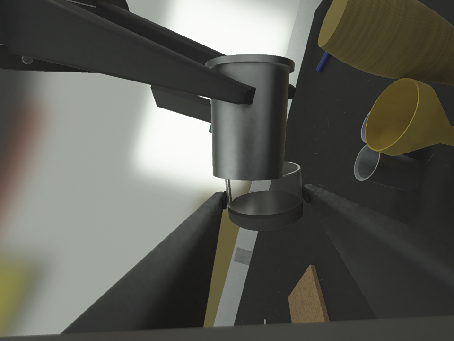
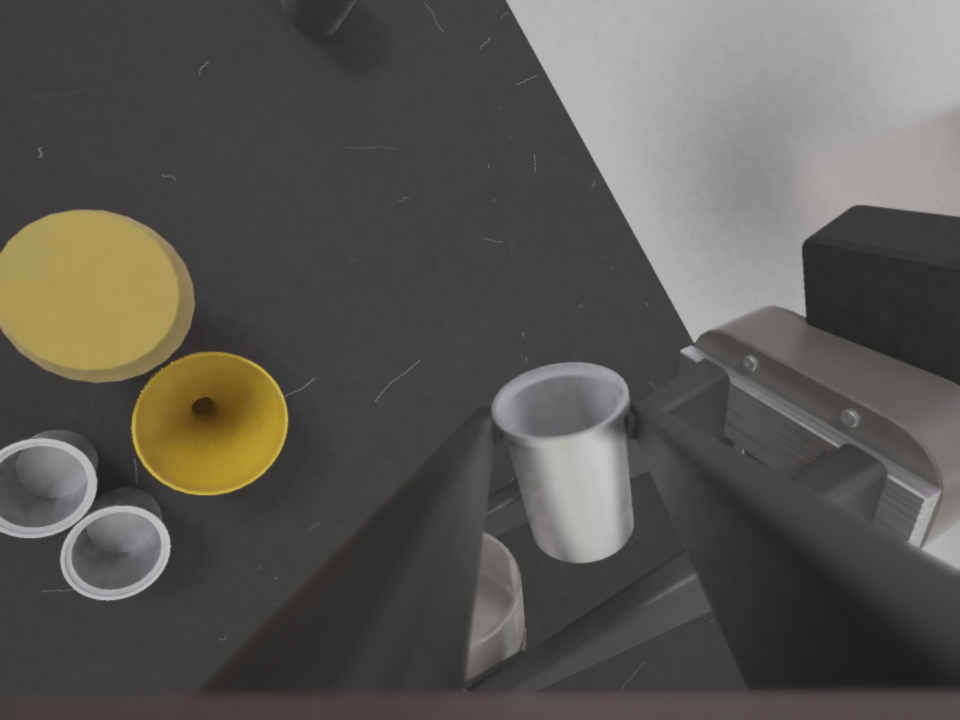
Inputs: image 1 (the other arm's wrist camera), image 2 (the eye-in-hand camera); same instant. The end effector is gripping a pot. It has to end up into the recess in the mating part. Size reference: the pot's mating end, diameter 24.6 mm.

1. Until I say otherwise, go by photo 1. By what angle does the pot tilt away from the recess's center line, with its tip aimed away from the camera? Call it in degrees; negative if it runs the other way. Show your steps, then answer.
If it were straight, the pot would be seen about 76° from end-on
It's seen about 81° from end-on
Its rear end leans 81 - 76 = 5° away from the camera, so its tip points towards the camera
Final answer: -5
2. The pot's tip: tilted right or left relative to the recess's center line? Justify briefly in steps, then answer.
Tip at (247, 174)
30 mm back along its center line: (249, 86)
If it were straight, that would be at (239, 86)
The difference has a component of 9.2 px right
At about 3.01 px/mm, that's 9.2 / 3.01 = 3.1 mm
Its rear end leans asin(3.1 / 30) = 6° that way, so its tip points left
Final answer: Left
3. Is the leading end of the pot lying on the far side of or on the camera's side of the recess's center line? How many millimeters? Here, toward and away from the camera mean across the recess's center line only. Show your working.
Photo 1: tip at (247, 174), recess at (262, 169)
Photo 2: tip at (581, 523), recess at (445, 582)
Let g be the gap along the axis, d the offset away from photo 1's camera, and s the offset to the right in photo 1
s ≈ -6.0 mm
In photo 1 it looks -1.5 mm out along the axis: 0.97 g + 0.23 d + 0.01 s = -1.5
In photo 2 it looks 35.0 mm across the axis (right is positive): -0.97 d - 0.25 s = 35.0
Solving: g = 6.7 mm, d = -34.5 mm
Final answer: 34.5 mm to the camera's side
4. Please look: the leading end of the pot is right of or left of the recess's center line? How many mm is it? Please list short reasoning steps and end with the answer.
Tip at (247, 174), recess at (262, 169)
Gap along the axis ≈ 6.5 mm
Pushed straight in, it lands at (249, 192)
Its miss has a component of 14.4 px left
Scale that way ≈ 2.43 px/mm
Offset = 14.4 / 2.43 = 5.9 mm
Final answer: 5.9 mm left
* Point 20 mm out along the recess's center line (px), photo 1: (258, 126)
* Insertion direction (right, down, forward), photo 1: [0.10, 0.97, 0.22]
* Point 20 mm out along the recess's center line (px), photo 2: (435, 523)
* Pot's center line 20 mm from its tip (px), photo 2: (569, 459)
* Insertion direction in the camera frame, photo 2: [0.09, 0.85, 0.53]
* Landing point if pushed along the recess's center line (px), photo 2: (582, 541)
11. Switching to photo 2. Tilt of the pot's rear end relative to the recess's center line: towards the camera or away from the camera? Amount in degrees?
3° away
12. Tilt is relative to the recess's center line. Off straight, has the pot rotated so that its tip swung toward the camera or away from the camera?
Toward the camera
